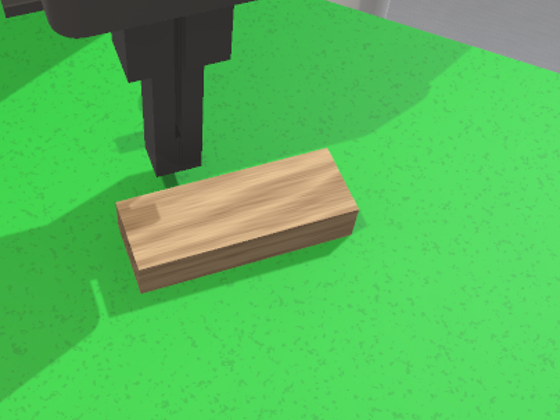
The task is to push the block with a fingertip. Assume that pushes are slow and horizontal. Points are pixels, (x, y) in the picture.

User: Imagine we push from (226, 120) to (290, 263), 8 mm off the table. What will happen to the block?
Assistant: It slides, and turns clockwise by about 50° (seen from above).
